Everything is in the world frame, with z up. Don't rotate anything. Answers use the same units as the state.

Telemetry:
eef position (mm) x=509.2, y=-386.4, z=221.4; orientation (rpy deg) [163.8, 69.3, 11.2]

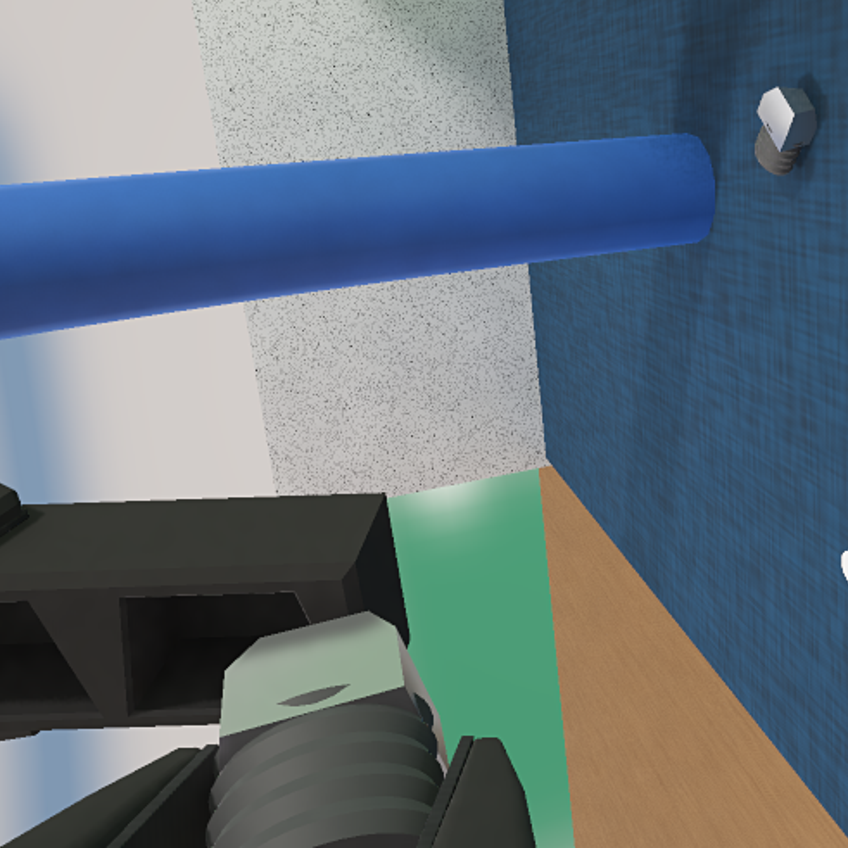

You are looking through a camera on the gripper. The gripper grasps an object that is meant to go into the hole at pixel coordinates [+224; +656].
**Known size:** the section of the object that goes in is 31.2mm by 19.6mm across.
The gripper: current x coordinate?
509.2 mm
